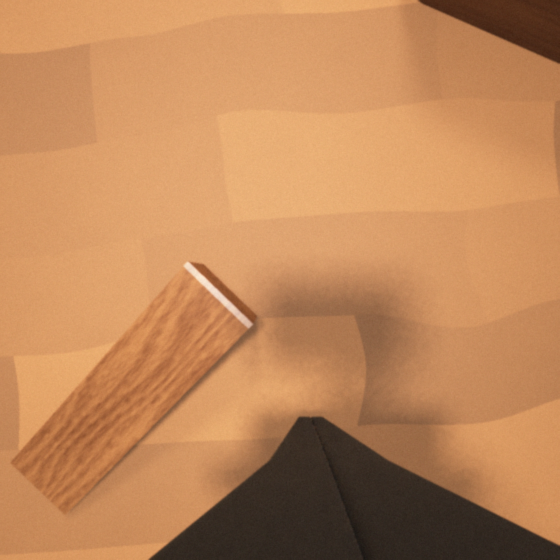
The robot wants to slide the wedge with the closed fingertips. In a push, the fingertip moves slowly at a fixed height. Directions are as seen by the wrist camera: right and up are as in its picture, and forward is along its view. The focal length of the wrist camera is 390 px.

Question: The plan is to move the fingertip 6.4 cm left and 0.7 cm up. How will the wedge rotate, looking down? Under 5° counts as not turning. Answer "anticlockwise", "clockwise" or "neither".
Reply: clockwise
